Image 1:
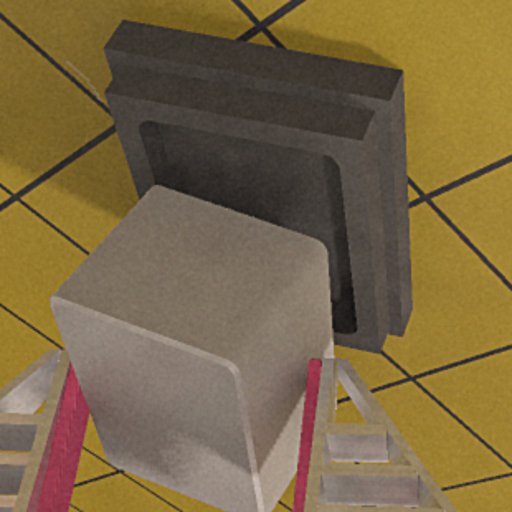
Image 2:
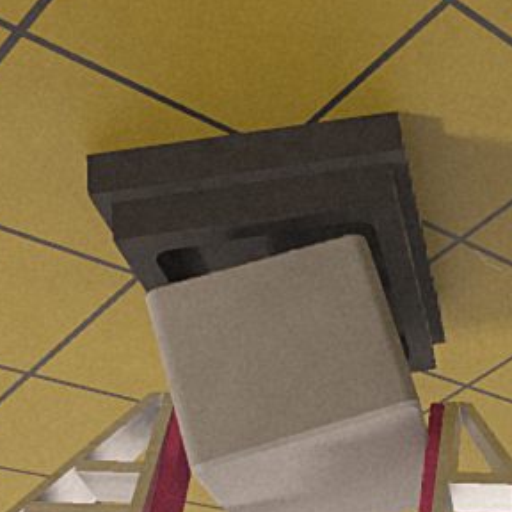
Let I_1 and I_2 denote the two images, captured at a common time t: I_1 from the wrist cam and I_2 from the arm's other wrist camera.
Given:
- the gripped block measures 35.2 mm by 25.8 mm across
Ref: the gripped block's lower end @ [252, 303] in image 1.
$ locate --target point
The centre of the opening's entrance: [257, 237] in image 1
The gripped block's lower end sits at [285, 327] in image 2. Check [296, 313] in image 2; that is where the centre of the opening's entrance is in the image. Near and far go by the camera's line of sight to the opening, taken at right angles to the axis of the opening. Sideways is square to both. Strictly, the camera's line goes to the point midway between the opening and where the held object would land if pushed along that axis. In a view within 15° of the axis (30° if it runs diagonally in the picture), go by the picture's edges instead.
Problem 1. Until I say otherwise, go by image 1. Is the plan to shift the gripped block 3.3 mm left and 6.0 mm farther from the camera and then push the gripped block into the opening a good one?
No. That move goes the wrong way. Tilt the gripped block's tail end 10° right, pivoting on its leading end. Move the gripped block 3.3 mm left and 6.0 mm closer to the camera. Then slide it straight in.
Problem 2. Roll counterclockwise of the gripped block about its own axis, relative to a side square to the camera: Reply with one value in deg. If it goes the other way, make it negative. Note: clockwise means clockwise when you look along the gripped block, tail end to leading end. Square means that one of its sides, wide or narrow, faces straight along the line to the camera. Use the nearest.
29
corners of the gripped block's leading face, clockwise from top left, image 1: [155, 183], [325, 241], [335, 406], [193, 353]
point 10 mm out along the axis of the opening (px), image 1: [231, 291]
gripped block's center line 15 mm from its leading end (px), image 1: [196, 377]
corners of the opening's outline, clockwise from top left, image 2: [150, 252], [372, 219], [412, 362], [234, 391]
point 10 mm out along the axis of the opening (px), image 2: [303, 377]
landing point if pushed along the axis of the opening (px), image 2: [280, 286]
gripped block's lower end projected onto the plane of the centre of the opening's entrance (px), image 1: [267, 271]
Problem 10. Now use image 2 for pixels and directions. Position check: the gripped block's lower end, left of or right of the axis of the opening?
left
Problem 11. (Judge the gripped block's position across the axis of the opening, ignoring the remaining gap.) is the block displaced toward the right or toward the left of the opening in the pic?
toward the left
